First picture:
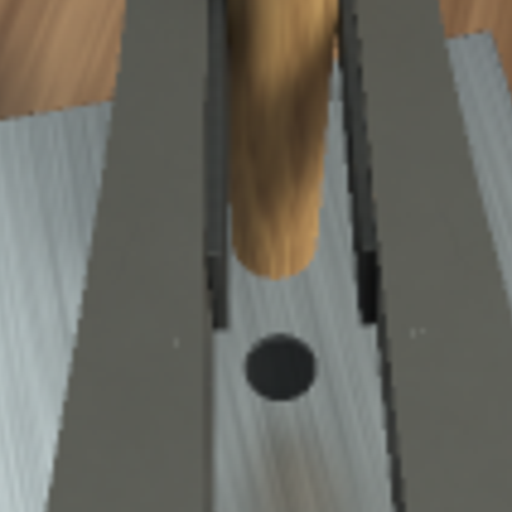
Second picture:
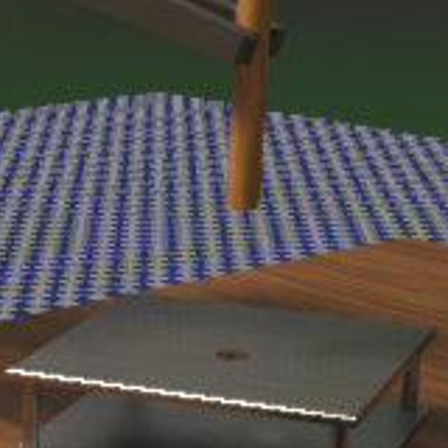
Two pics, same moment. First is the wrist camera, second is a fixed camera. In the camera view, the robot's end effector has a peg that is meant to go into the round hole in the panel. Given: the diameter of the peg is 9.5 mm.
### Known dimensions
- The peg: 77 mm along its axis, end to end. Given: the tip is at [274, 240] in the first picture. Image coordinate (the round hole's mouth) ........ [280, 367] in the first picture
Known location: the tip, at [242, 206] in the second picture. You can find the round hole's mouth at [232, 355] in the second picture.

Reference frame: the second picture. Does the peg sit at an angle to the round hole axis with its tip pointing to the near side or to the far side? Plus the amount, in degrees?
far side, 2°

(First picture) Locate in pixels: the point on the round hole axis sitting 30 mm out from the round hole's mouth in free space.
[276, 290]

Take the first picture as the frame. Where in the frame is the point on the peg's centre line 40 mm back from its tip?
[280, 52]

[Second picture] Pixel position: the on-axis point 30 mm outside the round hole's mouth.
[237, 254]

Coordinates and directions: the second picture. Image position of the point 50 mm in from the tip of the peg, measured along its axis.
[253, 30]

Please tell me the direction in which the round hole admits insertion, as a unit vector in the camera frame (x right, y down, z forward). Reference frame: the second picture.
[0.00, 0.97, 0.26]

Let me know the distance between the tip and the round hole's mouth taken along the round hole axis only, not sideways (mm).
44.0 mm

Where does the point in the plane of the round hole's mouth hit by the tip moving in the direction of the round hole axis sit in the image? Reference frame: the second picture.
[234, 355]

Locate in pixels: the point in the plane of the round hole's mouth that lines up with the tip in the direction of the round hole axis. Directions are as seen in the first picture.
[280, 362]
